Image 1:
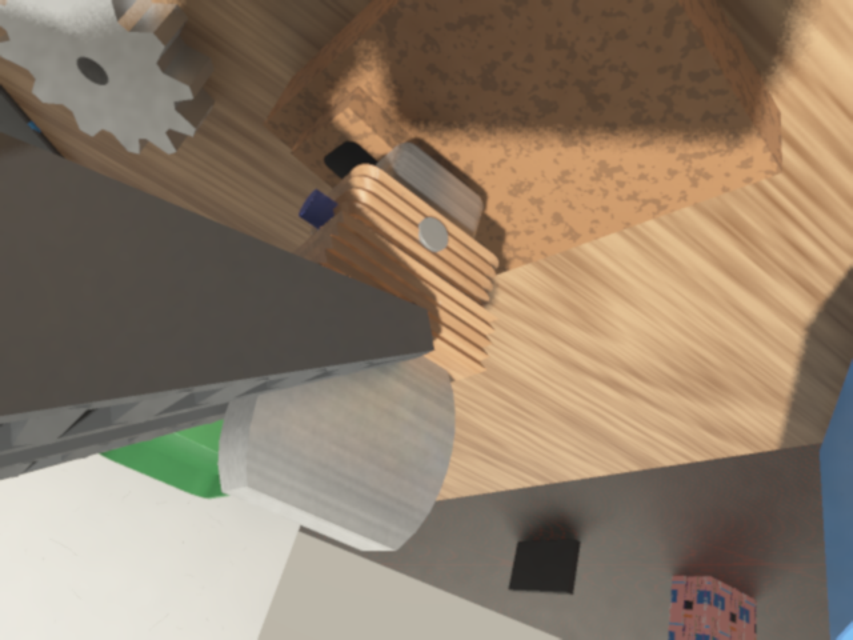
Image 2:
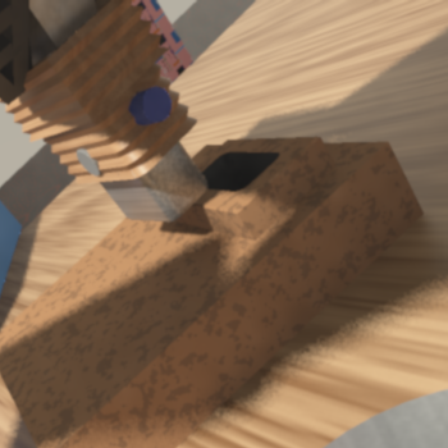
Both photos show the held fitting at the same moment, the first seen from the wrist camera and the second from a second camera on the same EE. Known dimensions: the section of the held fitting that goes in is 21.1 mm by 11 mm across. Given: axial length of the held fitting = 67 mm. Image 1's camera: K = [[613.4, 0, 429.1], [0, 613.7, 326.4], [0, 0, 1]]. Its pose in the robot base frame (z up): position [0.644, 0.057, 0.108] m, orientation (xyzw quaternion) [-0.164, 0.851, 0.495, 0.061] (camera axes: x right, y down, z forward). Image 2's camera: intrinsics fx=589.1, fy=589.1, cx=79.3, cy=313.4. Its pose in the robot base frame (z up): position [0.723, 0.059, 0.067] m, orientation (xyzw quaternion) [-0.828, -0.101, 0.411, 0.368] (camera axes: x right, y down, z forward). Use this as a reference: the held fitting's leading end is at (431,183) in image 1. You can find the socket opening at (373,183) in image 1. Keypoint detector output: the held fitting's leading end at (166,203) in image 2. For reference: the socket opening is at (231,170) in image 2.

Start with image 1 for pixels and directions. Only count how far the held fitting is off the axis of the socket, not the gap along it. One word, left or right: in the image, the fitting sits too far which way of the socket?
right
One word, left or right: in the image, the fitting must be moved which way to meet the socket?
left
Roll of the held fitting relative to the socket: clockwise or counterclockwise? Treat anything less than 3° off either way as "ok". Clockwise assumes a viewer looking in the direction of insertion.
Counterclockwise
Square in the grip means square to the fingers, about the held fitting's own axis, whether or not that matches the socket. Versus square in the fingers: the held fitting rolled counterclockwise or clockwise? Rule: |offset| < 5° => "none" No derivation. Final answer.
none
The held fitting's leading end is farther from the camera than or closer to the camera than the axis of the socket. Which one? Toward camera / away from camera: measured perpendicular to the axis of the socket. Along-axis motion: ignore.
Closer
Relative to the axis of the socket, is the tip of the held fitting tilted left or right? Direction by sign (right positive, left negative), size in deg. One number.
-1
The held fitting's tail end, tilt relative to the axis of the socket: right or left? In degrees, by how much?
Right, 1°
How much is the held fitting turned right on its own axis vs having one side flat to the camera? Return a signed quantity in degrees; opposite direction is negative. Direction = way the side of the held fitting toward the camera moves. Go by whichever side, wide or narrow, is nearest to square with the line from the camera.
24
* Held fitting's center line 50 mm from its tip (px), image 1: (349,414)
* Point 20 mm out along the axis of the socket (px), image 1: (341,257)
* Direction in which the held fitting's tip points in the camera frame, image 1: [0.25, -0.83, 0.50]
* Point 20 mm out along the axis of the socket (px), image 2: (176,85)
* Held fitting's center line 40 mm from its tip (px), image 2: (41,33)
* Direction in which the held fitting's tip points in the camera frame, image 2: [0.62, 0.69, 0.38]
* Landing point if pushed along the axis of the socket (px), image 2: (172,211)
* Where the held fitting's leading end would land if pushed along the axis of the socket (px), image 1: (434,176)
